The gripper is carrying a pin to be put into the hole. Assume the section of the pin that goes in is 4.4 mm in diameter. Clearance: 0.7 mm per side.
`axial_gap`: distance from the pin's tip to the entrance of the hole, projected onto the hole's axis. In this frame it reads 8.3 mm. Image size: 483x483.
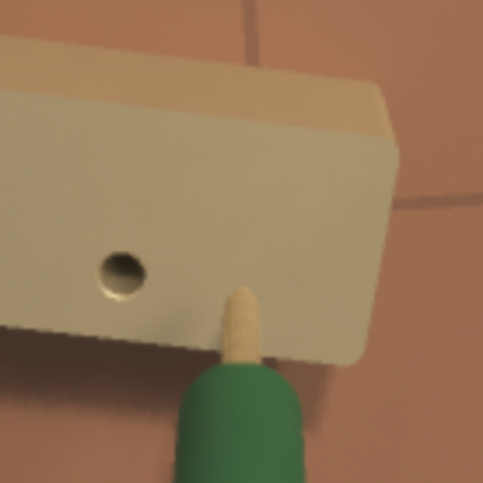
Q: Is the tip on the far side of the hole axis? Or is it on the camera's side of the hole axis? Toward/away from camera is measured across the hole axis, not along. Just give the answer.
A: Camera's side
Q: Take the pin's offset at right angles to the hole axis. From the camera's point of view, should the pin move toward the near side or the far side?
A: Toward the far side.
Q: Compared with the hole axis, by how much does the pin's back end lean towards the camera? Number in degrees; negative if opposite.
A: 0
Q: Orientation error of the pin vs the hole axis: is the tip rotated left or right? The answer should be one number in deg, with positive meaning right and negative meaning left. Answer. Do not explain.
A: 1
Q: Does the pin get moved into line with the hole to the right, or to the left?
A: left
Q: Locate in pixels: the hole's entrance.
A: (122, 275)
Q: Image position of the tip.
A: (242, 288)
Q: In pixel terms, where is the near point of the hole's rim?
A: (123, 254)
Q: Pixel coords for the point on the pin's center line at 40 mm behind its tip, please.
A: (239, 444)
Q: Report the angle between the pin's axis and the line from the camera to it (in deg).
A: 22°
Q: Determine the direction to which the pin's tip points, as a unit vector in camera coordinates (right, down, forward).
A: [0.01, -0.48, 0.88]
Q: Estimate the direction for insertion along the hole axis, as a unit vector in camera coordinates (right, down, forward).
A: [0.00, -0.48, 0.88]
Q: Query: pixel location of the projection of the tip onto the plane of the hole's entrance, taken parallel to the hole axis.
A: (242, 262)
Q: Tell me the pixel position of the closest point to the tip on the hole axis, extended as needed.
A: (118, 301)
